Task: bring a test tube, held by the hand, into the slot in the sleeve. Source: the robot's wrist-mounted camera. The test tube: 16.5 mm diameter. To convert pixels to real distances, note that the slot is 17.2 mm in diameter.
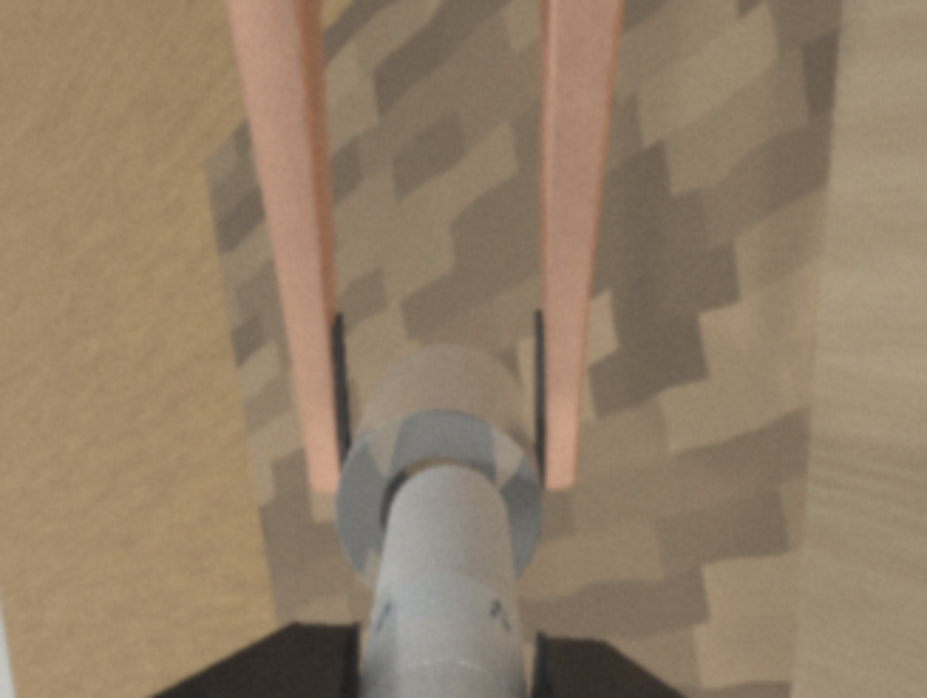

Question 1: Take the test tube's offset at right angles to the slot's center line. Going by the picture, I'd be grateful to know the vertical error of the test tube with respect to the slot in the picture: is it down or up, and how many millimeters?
Up, 1.1 mm
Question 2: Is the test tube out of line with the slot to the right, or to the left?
right
